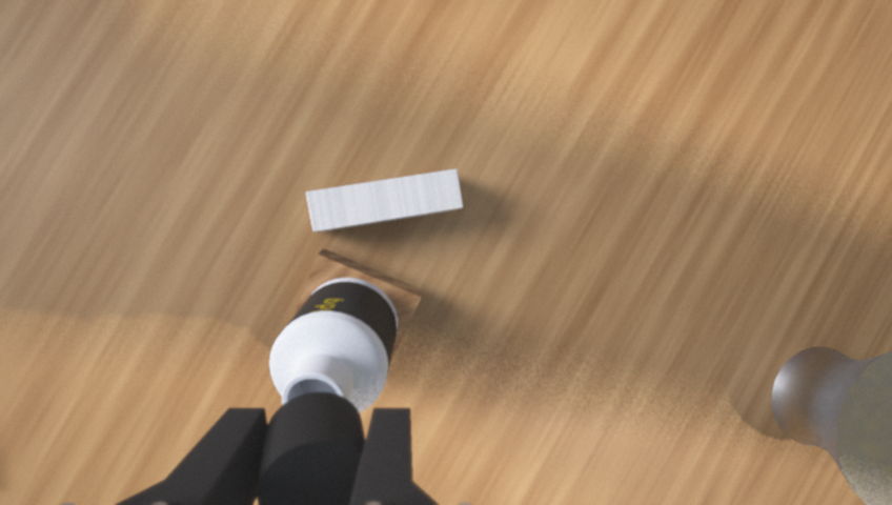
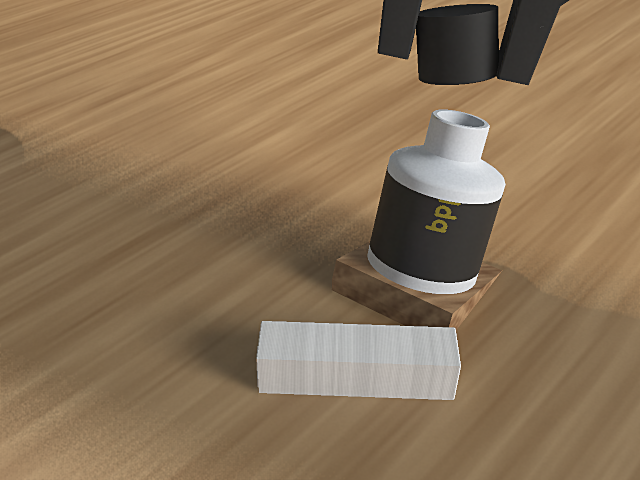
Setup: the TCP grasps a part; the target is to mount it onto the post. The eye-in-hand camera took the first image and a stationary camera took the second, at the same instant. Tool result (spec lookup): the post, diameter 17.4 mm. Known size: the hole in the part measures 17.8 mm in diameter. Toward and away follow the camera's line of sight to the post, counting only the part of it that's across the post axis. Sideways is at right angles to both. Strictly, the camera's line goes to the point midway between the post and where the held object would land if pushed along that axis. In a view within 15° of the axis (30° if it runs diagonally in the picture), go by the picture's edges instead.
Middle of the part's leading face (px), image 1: x=315, y=432
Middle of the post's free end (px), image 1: x=313, y=401
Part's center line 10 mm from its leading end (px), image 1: x=315, y=460
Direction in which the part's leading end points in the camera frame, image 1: [-0.28, -0.27, 0.92]
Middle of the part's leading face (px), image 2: x=458, y=76
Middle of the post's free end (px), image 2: x=460, y=118
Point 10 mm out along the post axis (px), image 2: x=469, y=85
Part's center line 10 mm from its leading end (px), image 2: x=457, y=40
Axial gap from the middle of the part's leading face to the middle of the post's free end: 11.9 mm
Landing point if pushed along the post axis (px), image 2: x=448, y=115
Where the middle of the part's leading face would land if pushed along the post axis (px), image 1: x=327, y=402
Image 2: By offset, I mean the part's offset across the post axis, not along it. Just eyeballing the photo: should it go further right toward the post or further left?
It should go further right.
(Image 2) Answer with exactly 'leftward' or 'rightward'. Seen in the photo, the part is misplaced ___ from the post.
leftward
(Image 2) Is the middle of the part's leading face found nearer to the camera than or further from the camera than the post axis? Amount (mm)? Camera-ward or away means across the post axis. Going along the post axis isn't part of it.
0.2 mm further
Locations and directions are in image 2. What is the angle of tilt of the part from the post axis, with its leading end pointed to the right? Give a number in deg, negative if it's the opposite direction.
16
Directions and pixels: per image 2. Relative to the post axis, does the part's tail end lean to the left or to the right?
Left
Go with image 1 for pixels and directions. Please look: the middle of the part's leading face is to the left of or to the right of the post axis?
Right
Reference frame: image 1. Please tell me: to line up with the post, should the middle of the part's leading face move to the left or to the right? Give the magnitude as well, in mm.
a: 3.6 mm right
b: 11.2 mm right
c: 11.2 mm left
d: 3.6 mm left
d
